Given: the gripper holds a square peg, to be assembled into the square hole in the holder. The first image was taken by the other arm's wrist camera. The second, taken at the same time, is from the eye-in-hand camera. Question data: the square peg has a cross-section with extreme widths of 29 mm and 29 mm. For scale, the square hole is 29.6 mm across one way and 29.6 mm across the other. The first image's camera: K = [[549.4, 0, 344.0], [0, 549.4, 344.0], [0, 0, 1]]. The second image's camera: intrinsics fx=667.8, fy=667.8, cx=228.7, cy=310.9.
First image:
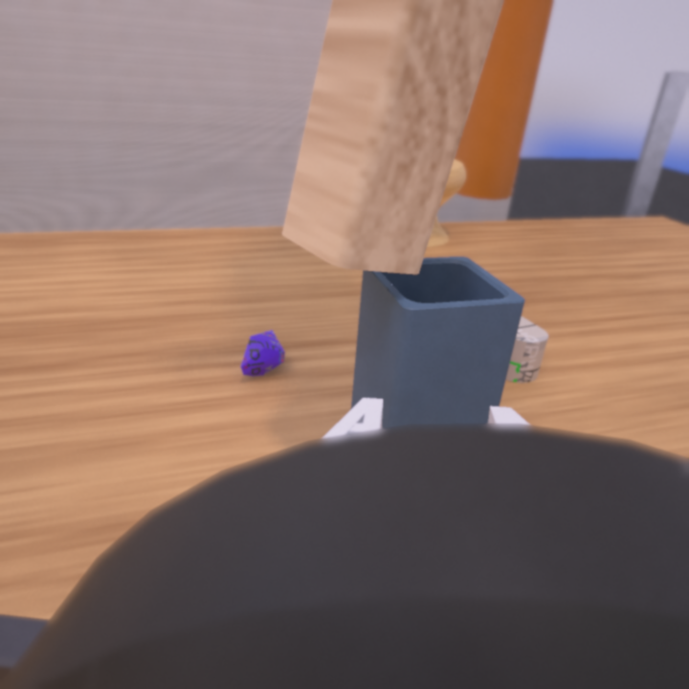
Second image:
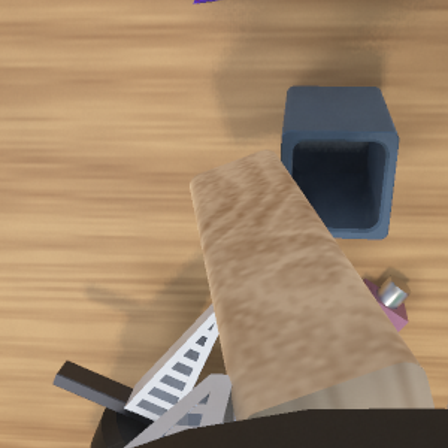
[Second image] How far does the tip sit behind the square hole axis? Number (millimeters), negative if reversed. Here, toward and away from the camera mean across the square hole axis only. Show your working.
The second image: tip at (244, 204), square hole at (336, 187)
The first image: tip at (350, 253), square hole at (440, 279)
Let g be the gap along the axis, d the offset away from the second image's camera, and s the offset to the right in the second image
s ≈ -29.0 mm
In the second image it looks 1.7 mm out along the axis: 0.35 g + 0.92 d + 0.17 s = 1.7
In the first image it looks 3.5 mm out along the axis: 0.94 g - 0.31 d + 0.16 s = 3.5
Solving: g = 9.8 mm, d = 3.5 mm
Answer: 3.5
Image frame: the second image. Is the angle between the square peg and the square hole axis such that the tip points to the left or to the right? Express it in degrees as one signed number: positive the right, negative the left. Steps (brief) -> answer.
Tip at (244, 204)
50 mm back along its center line: (270, 267)
If it were straight, that would be at (228, 279)
The difference has a component of 41.4 px to the right
At about 3.94 px/mm, that's 41.4 / 3.94 = 10.5 mm
Its rear end leans asin(10.5 / 50) = 12° that way, so its tip points to the left
Answer: -12
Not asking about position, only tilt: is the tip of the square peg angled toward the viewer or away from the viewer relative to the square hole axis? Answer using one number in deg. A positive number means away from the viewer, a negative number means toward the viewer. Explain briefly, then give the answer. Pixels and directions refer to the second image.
If it were straight, the square peg would be seen about 23° from end-on
It's seen about 20° from end-on
Its rear end leans 23 - 20 = 3° toward the viewer, so its tip points away from the viewer
Answer: 3
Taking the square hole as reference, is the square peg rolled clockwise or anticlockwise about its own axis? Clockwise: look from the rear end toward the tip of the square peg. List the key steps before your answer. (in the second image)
Across its tip, its midline runs from (201, 220) to (287, 188)
Matched to the square hole, that would run from (199, 206) to (289, 202)
So it's rolled about 18° anticlockwise
Answer: anticlockwise
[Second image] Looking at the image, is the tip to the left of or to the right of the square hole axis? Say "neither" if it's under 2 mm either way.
left
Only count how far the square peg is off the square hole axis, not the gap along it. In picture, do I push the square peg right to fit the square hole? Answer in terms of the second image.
Yes
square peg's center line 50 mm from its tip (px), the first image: (404, 46)
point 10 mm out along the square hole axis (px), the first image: (445, 246)
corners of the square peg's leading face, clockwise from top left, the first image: (276, 231), (360, 241), (424, 274), (337, 268)
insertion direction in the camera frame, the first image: [-0.07, 0.88, 0.48]
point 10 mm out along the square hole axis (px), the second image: (337, 198)
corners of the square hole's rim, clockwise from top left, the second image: (292, 141), (387, 143), (378, 230), (289, 228)
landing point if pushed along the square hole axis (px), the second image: (247, 193)
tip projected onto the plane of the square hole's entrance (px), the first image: (347, 287)
